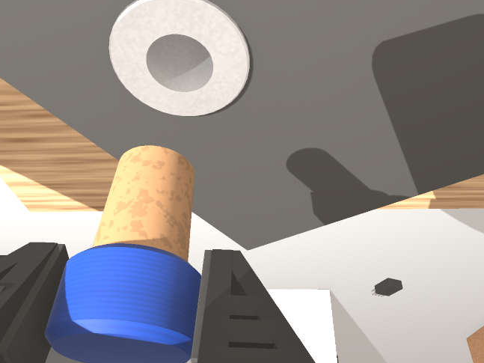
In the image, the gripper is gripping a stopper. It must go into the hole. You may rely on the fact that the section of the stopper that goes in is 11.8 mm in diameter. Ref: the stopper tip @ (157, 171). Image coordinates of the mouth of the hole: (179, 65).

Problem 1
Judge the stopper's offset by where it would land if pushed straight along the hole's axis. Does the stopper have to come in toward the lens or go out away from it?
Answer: out

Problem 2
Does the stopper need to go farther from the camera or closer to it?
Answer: Farther from the camera, by 1.5 mm.

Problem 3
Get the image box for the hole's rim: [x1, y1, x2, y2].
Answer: [146, 34, 213, 91]

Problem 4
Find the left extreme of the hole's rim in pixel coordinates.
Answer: (146, 56)

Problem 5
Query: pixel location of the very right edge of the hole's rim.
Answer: (212, 73)

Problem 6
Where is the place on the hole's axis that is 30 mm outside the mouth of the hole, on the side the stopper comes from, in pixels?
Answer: (156, 192)

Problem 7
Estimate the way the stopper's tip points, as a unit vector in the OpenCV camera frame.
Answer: [0.03, -0.82, 0.58]

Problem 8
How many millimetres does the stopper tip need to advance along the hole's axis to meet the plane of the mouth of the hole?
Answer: 27.4 mm

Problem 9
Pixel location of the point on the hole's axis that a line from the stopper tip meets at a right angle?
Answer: (159, 178)

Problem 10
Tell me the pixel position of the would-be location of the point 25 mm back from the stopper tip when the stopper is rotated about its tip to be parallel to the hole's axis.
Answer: (123, 347)

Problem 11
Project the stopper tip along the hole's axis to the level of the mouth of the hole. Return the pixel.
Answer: (178, 57)
